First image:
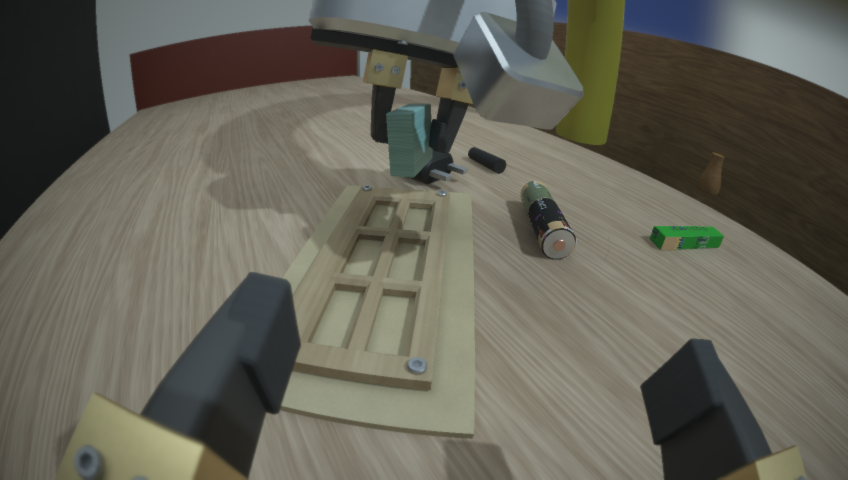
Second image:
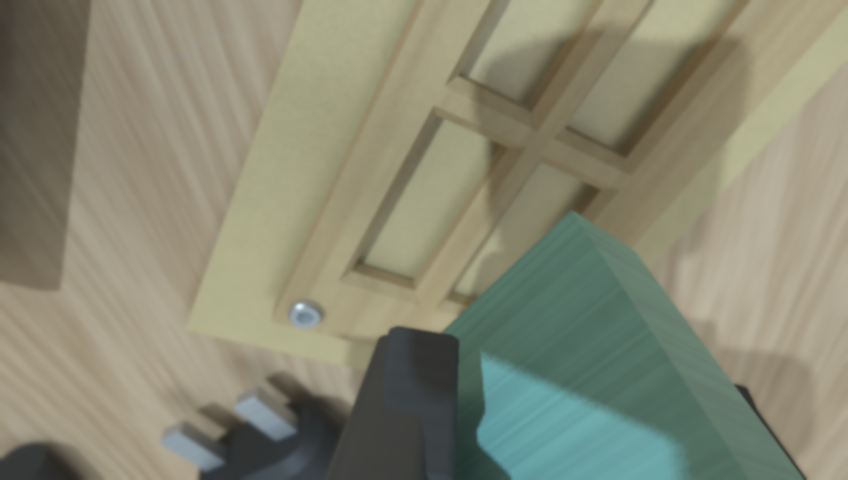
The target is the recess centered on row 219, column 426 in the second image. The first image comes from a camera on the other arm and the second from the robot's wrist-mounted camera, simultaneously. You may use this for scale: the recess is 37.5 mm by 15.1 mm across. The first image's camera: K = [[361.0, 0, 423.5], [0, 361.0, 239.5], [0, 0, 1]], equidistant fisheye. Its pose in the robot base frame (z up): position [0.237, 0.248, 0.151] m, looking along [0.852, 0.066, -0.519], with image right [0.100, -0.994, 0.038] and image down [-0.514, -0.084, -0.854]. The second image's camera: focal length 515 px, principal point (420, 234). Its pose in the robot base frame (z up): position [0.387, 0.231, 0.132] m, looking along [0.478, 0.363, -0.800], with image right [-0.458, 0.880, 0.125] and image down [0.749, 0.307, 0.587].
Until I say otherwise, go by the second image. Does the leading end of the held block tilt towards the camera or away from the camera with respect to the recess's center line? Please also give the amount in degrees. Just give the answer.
Towards, 5°
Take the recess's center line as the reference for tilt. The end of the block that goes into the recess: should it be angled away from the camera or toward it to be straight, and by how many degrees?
Away from the camera, 5°
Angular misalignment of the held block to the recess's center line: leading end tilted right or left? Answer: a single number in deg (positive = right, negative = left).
-2
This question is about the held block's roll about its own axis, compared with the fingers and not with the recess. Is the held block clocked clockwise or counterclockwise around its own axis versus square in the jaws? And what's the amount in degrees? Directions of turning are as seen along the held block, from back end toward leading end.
Clockwise, 29°
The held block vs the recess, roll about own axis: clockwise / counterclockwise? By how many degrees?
Clockwise, 10°
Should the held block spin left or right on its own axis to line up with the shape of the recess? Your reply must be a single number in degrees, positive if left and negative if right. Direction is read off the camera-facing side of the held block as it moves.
10
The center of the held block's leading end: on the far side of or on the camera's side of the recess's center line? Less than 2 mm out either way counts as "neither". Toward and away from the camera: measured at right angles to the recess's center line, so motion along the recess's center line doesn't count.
Camera's side
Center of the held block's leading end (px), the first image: (413, 167)
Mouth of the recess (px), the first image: (417, 213)
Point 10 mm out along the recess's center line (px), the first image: (418, 198)
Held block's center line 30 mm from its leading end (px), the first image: (410, 113)
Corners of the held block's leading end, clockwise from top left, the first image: (392, 176), (412, 158), (431, 159), (413, 177)
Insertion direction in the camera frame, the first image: [-0.04, 0.85, 0.52]
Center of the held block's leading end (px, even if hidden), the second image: (503, 316)
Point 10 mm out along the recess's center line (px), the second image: (433, 251)
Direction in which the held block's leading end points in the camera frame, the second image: [-0.18, -0.64, 0.75]
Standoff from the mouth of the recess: 32.7 mm
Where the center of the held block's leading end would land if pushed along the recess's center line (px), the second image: (459, 191)
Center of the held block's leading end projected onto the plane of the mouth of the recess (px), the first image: (411, 219)
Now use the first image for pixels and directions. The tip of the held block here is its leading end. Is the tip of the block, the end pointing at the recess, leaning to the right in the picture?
Yes
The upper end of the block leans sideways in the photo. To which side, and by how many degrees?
Left, 4°
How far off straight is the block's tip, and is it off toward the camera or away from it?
3°, toward the camera
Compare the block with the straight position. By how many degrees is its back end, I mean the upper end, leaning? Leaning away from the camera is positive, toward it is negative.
+3°
